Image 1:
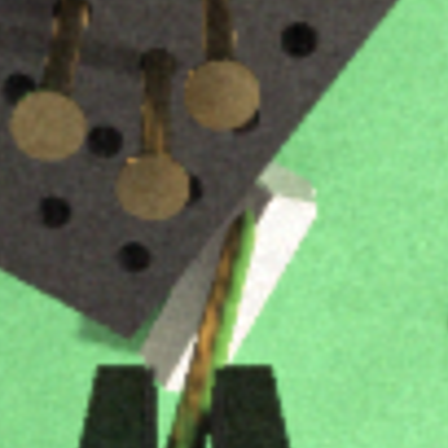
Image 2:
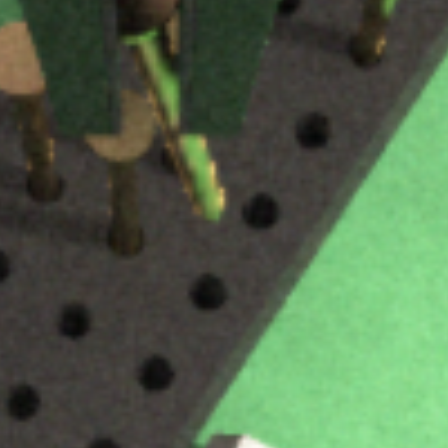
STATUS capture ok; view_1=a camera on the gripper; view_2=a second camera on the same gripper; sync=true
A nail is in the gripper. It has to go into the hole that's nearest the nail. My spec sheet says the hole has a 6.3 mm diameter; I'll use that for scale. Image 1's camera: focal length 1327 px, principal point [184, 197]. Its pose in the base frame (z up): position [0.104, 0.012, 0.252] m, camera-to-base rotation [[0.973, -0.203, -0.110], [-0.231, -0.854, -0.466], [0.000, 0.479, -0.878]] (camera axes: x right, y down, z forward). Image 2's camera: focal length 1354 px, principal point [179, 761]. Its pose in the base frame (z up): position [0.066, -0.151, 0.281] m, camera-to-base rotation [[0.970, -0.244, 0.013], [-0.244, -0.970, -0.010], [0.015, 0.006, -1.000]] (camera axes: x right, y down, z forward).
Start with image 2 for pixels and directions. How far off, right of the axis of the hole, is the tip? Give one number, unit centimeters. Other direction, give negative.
-0.01
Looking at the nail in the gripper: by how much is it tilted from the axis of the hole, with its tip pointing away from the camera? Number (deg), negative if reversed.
3
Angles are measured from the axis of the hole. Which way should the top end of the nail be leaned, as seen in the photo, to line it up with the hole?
Right
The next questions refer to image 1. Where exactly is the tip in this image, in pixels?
[247, 210]
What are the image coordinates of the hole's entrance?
[240, 117]
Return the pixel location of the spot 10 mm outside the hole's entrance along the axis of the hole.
[243, 144]
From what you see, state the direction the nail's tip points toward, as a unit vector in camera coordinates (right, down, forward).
[0.17, -0.49, 0.85]
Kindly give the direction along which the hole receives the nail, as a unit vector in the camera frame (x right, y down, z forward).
[0.00, -0.48, 0.88]
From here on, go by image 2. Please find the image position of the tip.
[214, 220]
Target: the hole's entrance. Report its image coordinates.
[207, 292]
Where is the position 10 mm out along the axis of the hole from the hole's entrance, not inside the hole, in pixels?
[209, 271]
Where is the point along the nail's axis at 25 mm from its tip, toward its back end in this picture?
[188, 147]
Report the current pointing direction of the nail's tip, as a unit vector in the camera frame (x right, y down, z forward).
[0.16, -0.03, 0.99]
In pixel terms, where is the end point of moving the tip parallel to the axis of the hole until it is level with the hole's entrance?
[206, 293]
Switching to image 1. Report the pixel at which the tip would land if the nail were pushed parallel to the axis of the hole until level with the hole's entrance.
[239, 117]
